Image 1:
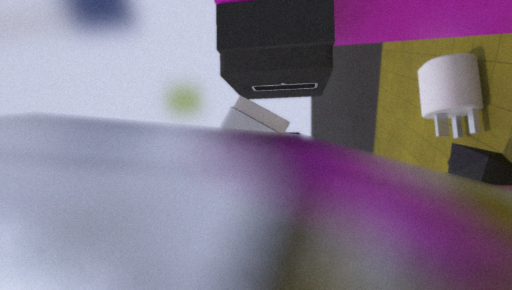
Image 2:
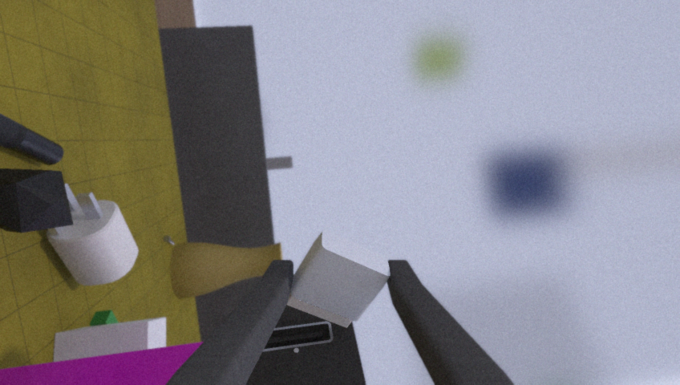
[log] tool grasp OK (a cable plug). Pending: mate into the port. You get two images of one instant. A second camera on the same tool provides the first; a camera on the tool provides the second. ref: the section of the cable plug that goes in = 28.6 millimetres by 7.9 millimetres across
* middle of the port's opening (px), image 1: [284, 87]
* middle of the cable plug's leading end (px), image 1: [264, 109]
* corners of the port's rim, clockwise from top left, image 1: [253, 86], [315, 83], [314, 87], [256, 90]
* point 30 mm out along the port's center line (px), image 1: [285, 148]
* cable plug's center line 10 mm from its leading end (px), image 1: [255, 126]
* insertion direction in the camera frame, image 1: [-0.01, -1.00, 0.04]
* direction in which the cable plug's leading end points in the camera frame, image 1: [0.48, -0.88, -0.05]
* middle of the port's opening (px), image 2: [295, 336]
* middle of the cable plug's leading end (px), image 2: [317, 310]
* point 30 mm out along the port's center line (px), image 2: [289, 285]
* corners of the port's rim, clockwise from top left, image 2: [261, 332], [328, 323], [330, 339], [260, 349]
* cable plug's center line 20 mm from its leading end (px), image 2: [339, 276]
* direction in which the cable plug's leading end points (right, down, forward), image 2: [-0.48, 0.79, 0.38]
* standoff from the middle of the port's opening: 9.7 mm
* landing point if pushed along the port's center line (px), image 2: [318, 325]
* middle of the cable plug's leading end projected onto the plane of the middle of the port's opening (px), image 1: [264, 90]
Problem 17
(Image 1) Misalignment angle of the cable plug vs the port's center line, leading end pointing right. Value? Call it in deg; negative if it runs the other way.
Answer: 30
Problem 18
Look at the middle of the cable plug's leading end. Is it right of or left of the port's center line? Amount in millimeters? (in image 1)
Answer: 9.9 mm left
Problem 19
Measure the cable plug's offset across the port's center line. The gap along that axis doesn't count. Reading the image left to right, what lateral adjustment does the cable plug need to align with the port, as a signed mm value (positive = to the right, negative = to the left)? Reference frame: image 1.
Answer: +9.9 mm
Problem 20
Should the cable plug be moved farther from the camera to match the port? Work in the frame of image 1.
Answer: No
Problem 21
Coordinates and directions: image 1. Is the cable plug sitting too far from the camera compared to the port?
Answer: Yes
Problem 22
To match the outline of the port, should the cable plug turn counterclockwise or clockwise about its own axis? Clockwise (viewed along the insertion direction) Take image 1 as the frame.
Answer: counterclockwise
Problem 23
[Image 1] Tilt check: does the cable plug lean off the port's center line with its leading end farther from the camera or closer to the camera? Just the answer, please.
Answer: closer
